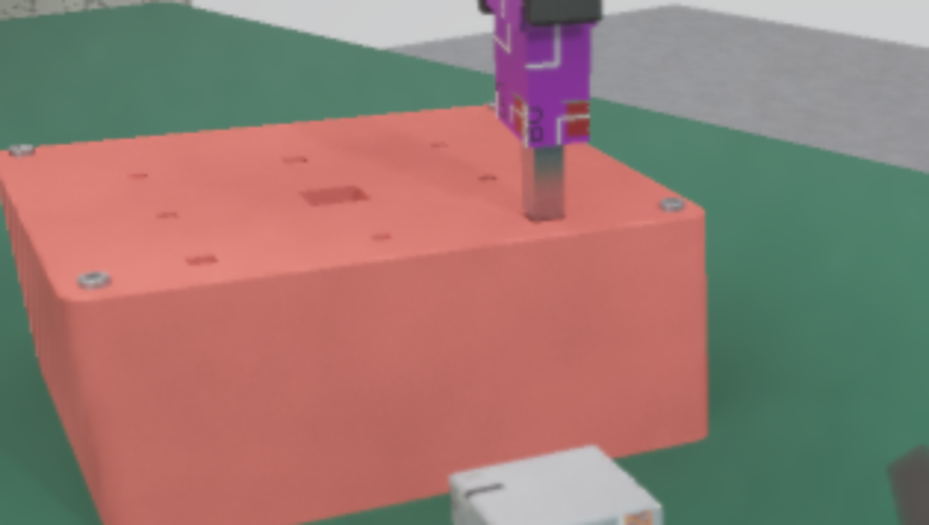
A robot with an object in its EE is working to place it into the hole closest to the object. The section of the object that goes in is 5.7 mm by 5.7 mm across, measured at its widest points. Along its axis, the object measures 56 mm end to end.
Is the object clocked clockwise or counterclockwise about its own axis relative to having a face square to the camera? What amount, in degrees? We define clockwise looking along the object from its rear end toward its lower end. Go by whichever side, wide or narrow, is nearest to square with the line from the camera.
Can't tell exactly from this view: probably between 3° counterclockwise and 45° counterclockwise. A closer look or another angle would help.
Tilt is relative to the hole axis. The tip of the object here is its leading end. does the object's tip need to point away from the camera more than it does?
no
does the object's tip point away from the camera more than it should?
yes
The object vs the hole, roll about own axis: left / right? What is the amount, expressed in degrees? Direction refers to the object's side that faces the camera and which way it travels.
Can't tell exactly from this view: somewhere between 20° left and 22° right. I'd look again from closer, or from another side.
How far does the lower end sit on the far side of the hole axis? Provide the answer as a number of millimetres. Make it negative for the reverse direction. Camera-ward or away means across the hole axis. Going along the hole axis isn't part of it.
0.0
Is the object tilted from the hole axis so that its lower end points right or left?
left
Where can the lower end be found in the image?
(543, 213)
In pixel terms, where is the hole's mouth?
(543, 216)
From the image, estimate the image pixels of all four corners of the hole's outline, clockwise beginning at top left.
(520, 213), (553, 209), (567, 218), (533, 223)
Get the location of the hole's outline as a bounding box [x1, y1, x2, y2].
[520, 209, 567, 223]
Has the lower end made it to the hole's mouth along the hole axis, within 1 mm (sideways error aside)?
yes
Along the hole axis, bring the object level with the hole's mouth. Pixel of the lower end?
(543, 216)
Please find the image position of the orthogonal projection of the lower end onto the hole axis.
(543, 213)
